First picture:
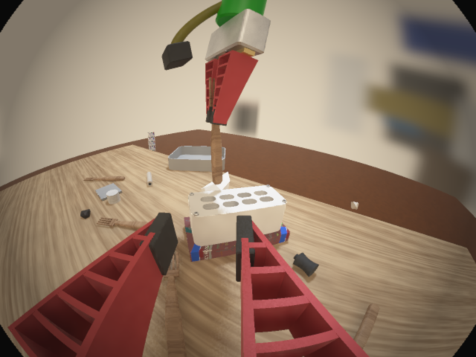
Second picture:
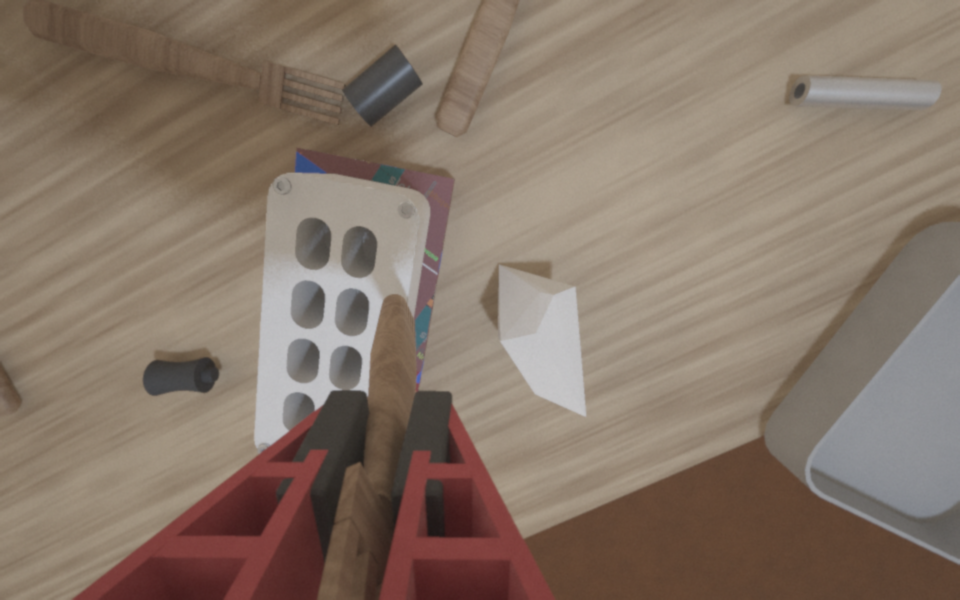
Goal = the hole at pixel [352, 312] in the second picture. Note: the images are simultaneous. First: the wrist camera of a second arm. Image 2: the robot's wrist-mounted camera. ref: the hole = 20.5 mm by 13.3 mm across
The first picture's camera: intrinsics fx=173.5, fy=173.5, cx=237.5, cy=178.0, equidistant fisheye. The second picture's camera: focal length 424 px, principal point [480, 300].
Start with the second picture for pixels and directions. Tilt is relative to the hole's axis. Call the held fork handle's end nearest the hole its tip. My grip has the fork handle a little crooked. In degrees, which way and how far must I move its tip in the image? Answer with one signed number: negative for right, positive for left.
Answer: -7.7°

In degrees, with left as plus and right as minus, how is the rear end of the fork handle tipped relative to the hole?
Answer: -7.7°

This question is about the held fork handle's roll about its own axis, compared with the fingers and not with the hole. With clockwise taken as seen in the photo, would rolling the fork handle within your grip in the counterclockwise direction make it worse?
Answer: Yes

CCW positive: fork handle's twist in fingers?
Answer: +20.7°

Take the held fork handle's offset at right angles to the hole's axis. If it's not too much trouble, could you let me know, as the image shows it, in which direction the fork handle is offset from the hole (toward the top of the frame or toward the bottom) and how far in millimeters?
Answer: Toward the top of the frame, 3.7 mm

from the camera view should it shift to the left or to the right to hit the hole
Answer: to the left

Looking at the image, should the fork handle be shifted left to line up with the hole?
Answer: Yes

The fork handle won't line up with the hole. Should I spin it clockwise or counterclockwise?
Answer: Spin it 31.2° clockwise.

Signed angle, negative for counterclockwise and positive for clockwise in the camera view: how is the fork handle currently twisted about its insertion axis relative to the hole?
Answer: -31.2°

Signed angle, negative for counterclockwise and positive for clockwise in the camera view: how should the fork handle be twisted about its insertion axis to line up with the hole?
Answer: 31.2°
